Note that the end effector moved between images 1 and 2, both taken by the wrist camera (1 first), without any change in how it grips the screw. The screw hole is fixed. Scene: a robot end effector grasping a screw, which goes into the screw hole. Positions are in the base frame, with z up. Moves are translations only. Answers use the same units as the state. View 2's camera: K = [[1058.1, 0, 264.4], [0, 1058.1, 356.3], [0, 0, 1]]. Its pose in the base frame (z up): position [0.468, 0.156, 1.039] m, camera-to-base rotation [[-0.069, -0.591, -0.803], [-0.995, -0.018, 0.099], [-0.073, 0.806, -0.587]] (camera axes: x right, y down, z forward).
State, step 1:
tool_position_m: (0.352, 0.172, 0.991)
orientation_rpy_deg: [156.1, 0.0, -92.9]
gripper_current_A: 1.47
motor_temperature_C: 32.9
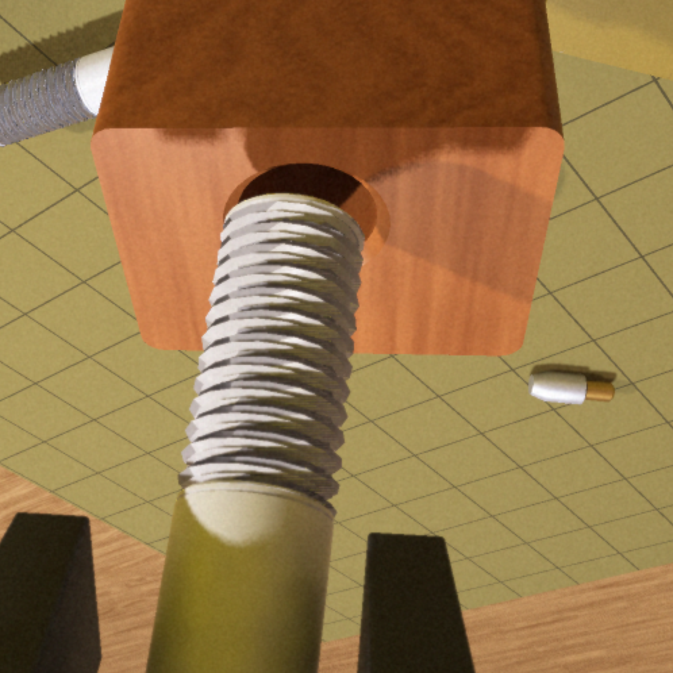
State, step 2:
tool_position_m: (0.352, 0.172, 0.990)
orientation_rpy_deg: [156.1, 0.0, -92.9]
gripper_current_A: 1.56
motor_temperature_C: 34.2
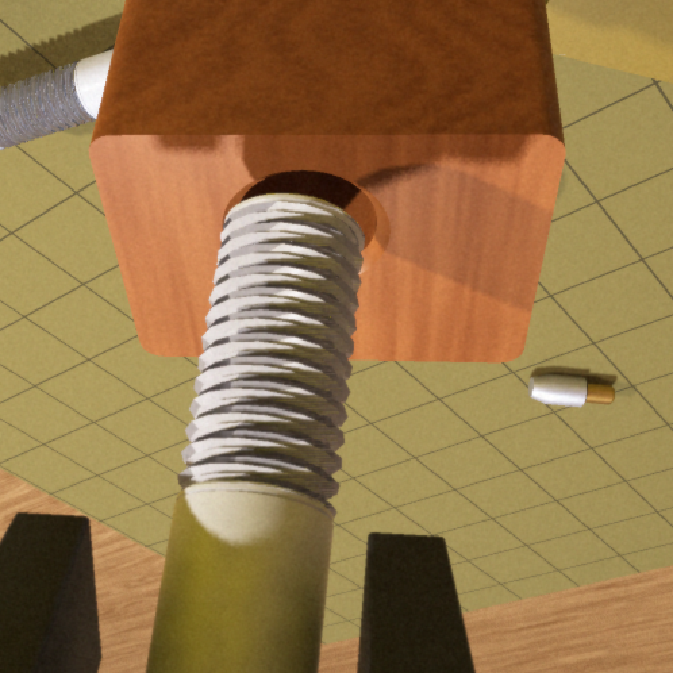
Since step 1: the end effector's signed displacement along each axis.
(0.000, 0.000, -0.001)
